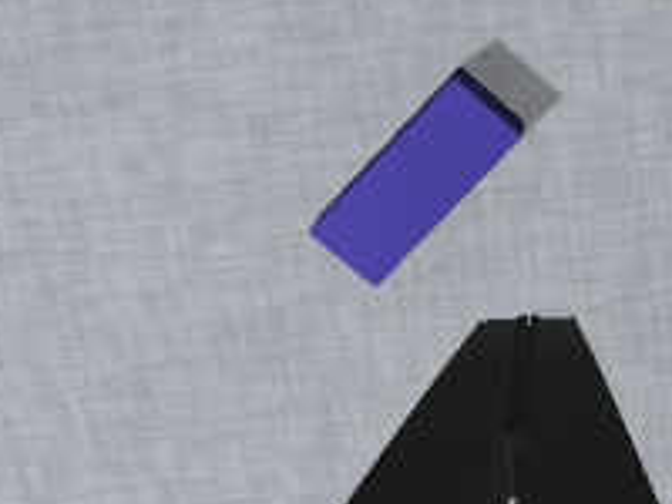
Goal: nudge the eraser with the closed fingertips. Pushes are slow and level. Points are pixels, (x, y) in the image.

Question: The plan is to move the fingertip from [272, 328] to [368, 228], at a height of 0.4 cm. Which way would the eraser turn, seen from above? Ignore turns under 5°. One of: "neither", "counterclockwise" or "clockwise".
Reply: neither
